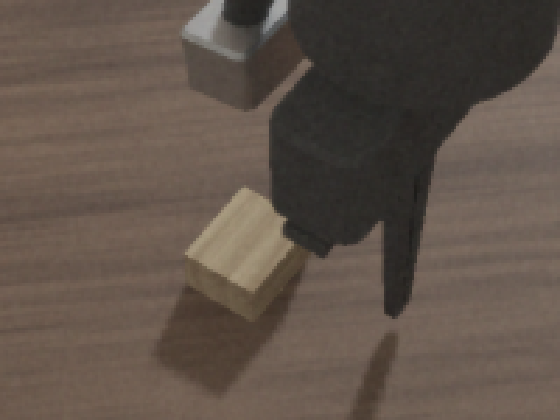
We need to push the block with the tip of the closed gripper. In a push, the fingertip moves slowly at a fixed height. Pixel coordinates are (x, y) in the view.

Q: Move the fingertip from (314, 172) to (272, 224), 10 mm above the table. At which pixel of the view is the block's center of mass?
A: (248, 253)

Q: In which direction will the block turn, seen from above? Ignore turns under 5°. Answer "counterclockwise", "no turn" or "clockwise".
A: no turn
